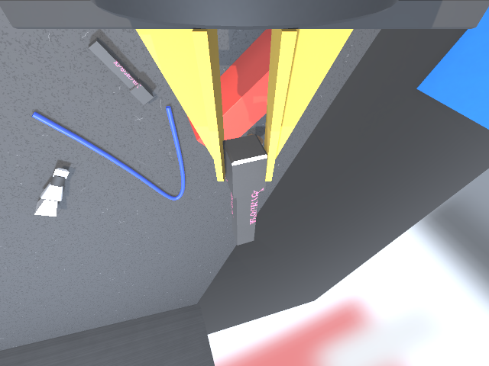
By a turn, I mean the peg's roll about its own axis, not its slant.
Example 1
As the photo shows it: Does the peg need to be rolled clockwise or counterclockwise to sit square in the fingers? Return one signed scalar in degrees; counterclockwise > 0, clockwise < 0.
-18

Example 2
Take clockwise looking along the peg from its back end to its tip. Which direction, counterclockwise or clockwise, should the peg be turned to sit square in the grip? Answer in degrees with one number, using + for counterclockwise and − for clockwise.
-18
